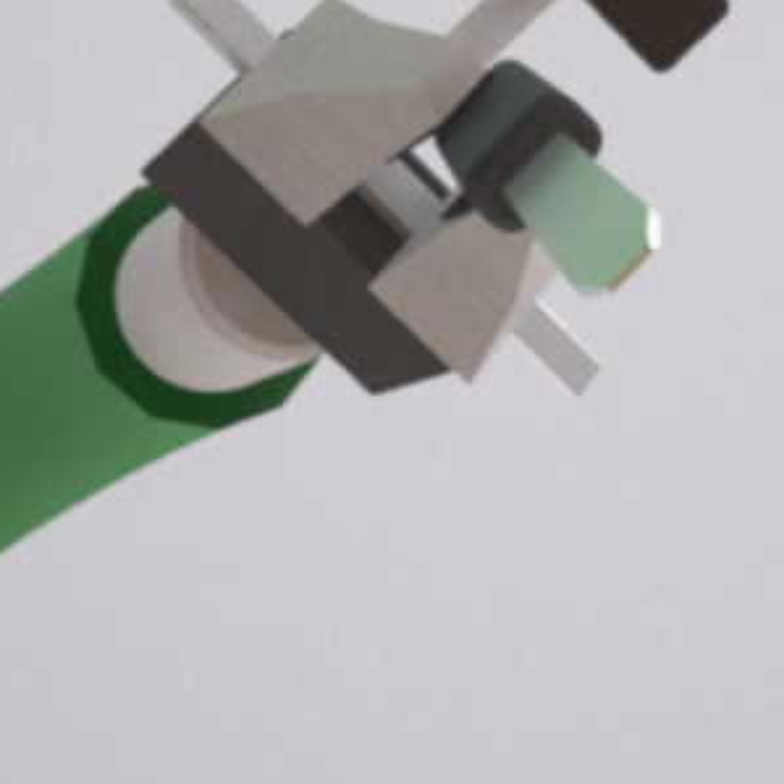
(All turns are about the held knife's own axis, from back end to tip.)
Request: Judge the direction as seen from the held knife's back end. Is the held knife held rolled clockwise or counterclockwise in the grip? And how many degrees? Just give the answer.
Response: 2° clockwise
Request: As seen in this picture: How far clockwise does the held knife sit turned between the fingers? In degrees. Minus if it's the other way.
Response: -2
